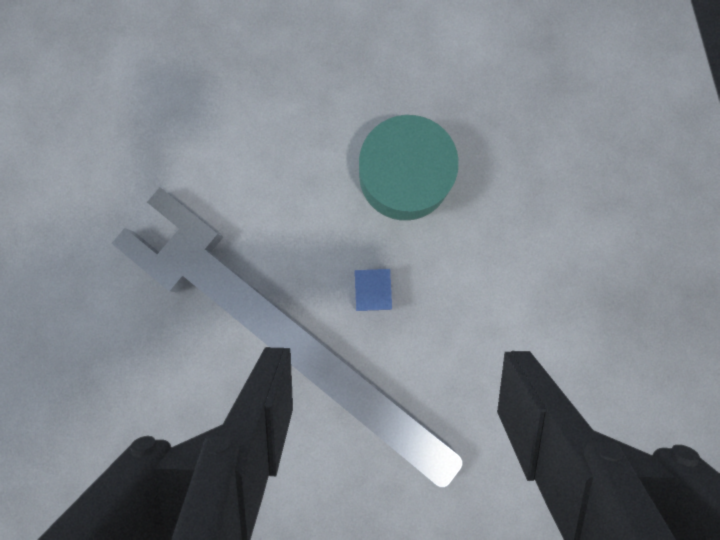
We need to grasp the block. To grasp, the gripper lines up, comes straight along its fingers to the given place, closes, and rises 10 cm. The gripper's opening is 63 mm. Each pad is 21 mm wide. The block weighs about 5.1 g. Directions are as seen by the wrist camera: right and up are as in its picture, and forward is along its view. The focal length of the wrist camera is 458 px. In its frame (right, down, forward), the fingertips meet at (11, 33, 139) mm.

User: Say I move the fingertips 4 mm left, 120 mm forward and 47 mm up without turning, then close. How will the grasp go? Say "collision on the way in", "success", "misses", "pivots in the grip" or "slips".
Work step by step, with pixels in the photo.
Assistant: Open fingertips: (316, 245) and (427, 246)
Their height above the table: 15 mm
Way in: clear.
Between the pads: nothing. They close 2 mm to the side of it.
Answer: misses
